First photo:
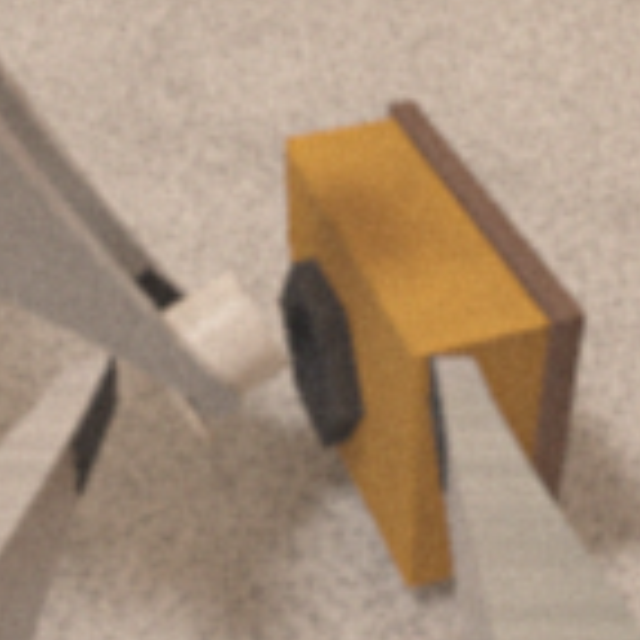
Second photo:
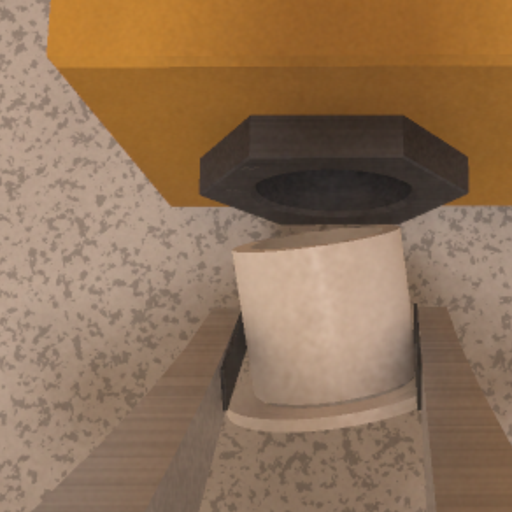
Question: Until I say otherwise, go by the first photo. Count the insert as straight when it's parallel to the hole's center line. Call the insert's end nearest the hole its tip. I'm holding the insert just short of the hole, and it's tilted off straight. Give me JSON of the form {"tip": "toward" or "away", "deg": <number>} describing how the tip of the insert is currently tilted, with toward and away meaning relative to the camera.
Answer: {"tip": "toward", "deg": 8}
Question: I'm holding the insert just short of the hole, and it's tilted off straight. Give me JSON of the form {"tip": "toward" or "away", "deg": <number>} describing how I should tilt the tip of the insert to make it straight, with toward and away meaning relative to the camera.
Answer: {"tip": "away", "deg": 8}
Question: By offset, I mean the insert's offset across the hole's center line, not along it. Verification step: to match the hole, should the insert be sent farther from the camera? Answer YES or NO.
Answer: YES
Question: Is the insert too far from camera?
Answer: No
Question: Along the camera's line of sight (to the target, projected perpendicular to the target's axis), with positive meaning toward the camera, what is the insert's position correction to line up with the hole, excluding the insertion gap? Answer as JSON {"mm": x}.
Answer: {"mm": -8.0}
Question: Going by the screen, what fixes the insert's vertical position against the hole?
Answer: Bring it lower
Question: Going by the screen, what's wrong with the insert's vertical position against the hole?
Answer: It's high
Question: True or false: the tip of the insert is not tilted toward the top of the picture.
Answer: False
